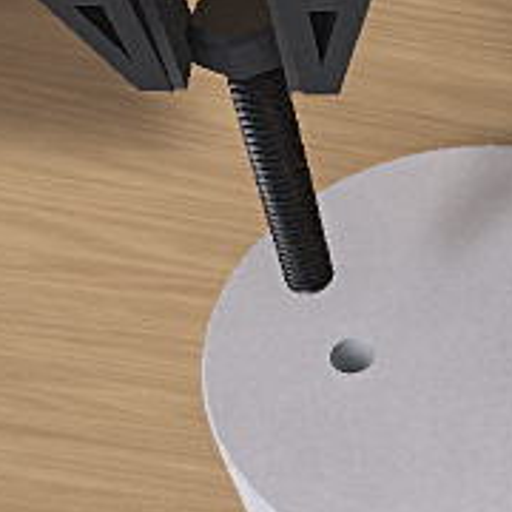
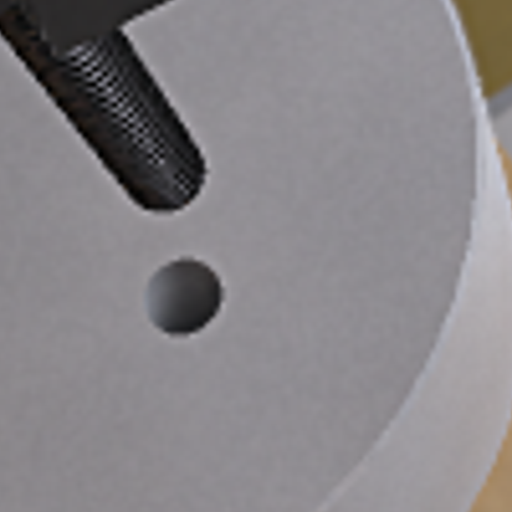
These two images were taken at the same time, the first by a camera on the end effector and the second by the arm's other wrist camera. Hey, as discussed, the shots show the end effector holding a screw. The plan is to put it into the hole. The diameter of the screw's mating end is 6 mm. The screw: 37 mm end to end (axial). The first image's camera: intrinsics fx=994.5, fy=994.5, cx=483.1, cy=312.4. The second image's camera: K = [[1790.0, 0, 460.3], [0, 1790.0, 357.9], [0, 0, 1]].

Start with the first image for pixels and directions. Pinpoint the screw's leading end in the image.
(310, 278)
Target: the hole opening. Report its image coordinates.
(353, 355)
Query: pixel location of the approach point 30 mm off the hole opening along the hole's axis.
(315, 196)
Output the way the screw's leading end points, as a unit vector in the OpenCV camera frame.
[0.05, 0.65, 0.76]
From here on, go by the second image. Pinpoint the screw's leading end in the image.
(166, 175)
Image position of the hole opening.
(182, 296)
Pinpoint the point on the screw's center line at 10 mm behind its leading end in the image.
(122, 114)
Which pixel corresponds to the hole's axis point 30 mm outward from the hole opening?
(55, 144)
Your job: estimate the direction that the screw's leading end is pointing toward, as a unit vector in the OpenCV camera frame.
[0.13, 0.30, 0.95]
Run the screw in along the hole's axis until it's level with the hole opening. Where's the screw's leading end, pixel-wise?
(240, 277)
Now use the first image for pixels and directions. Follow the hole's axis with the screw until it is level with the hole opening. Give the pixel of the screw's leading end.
(337, 381)
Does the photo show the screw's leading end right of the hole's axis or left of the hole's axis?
Left
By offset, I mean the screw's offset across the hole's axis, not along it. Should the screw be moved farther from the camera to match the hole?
Yes
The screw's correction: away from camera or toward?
Away from the camera.
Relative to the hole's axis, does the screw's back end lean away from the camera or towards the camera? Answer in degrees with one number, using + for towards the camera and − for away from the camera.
0
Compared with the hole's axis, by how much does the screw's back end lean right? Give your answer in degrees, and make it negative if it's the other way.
0
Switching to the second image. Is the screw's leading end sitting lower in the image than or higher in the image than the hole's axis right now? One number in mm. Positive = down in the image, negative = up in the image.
-1.4
